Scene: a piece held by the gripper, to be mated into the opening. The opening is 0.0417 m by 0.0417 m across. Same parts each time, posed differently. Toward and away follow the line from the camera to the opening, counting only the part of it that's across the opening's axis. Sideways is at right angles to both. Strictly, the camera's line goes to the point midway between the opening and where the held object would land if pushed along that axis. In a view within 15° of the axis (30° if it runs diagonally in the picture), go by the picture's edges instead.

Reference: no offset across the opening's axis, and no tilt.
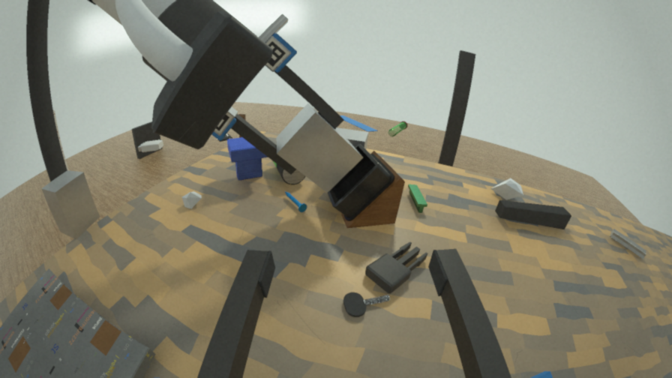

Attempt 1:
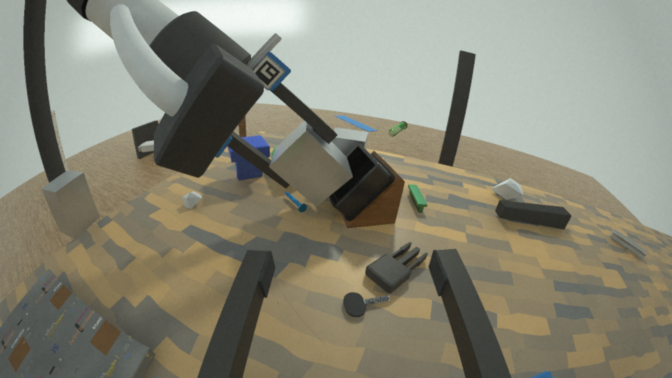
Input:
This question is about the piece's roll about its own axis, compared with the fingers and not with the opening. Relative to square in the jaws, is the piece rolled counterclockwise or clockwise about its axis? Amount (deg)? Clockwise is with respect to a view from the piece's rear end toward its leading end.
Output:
clockwise, 6°

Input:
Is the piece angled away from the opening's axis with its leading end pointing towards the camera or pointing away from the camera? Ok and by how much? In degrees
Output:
towards, 4°
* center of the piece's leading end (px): [332, 180]
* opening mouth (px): [347, 172]
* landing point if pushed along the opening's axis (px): [335, 183]
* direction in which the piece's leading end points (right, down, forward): [0.67, 0.61, 0.43]

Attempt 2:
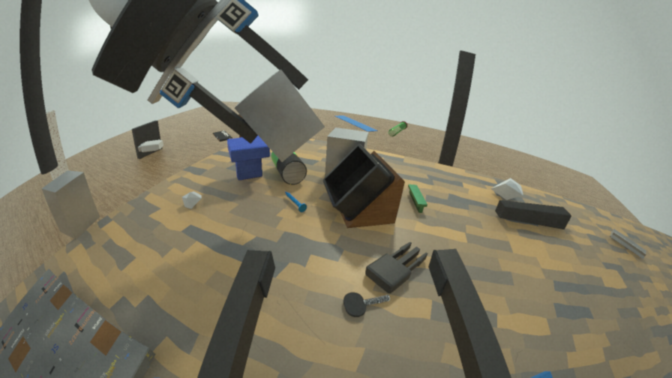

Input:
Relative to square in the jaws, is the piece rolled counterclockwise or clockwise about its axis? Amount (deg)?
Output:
counterclockwise, 7°

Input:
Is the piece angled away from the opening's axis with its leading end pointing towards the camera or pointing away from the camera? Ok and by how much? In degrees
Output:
away, 1°
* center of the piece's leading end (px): [298, 138]
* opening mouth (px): [347, 172]
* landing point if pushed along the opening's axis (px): [343, 176]
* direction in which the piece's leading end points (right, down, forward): [0.55, 0.66, 0.51]

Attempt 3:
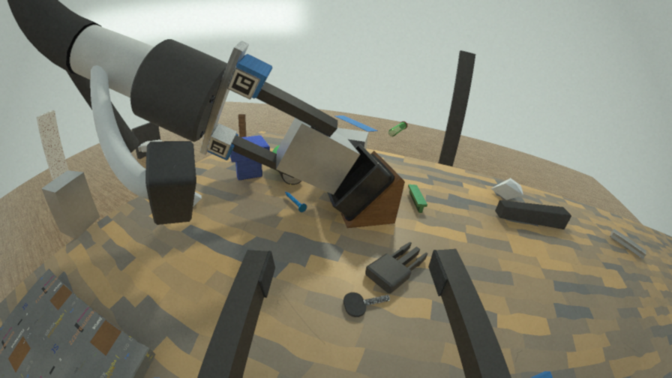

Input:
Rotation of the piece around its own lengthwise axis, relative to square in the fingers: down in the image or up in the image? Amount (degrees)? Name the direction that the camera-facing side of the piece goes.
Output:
up, 28°

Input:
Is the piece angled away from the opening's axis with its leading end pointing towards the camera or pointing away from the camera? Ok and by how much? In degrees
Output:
towards, 3°
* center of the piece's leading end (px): [340, 165]
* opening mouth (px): [347, 172]
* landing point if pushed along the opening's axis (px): [346, 170]
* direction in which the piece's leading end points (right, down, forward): [0.83, 0.38, 0.42]

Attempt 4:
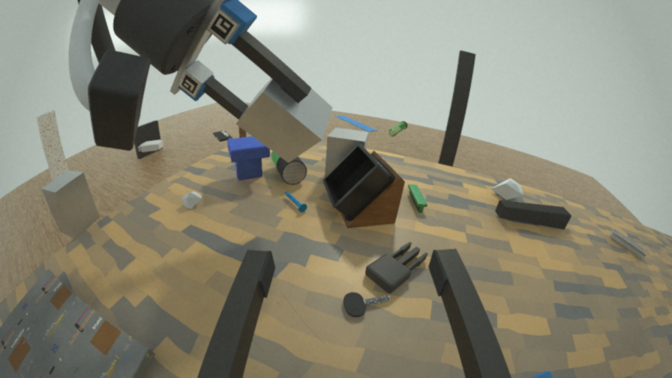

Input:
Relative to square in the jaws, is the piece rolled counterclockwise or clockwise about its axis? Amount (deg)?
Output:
0°
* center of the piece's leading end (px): [310, 134]
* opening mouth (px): [347, 172]
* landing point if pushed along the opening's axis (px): [350, 169]
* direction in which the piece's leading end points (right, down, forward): [0.69, 0.52, 0.50]

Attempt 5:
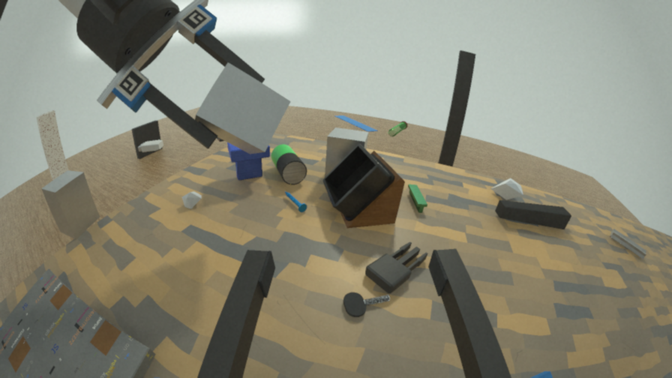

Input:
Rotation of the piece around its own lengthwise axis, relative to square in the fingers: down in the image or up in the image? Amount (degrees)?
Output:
0°

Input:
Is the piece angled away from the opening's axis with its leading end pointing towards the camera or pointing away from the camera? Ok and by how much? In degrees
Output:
away, 5°
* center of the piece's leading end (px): [268, 129]
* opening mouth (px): [347, 172]
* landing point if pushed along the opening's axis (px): [338, 185]
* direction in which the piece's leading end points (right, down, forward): [0.73, 0.40, 0.55]

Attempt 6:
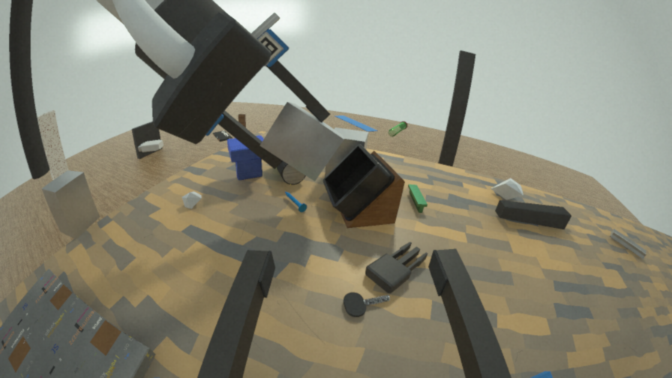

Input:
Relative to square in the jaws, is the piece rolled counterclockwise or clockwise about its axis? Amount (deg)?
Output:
clockwise, 2°

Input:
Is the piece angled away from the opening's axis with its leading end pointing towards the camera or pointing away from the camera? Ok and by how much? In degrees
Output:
towards, 19°
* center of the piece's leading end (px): [329, 156]
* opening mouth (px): [347, 172]
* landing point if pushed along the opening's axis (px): [346, 171]
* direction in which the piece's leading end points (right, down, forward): [0.82, 0.54, 0.18]
